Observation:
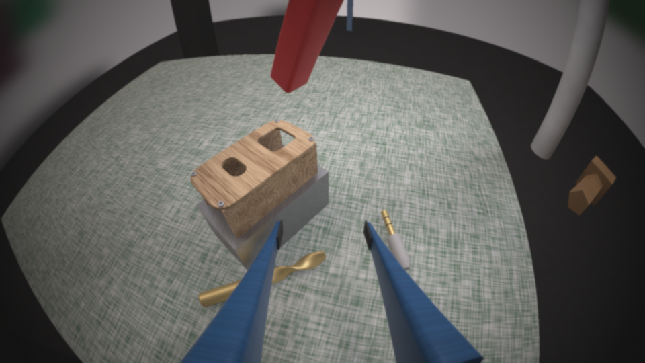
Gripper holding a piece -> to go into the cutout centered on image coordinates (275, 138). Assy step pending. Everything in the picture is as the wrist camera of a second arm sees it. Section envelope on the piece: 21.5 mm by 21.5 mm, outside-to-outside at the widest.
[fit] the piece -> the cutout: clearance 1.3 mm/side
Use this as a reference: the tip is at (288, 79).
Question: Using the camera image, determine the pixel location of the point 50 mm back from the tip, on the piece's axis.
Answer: (305, 27)
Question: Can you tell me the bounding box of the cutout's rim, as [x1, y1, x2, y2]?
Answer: [255, 126, 297, 152]
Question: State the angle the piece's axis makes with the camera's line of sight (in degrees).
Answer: 42 degrees
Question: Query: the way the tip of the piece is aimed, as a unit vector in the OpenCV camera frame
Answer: [-0.30, 0.30, 0.90]
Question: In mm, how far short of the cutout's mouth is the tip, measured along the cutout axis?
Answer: 43.2 mm
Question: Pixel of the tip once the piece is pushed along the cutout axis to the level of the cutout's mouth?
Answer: (293, 126)
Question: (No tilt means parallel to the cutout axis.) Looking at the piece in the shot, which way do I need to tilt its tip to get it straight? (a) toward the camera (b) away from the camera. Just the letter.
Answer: a
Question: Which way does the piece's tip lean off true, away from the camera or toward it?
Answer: Away
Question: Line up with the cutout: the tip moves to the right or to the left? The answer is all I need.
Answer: left
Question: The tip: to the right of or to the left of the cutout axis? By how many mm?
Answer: right, 15.6 mm
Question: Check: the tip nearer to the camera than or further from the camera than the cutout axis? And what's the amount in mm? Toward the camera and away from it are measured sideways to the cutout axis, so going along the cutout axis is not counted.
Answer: further, 12.7 mm
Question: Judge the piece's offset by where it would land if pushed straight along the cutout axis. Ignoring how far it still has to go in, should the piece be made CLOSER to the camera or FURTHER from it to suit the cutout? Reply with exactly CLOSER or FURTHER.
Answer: CLOSER
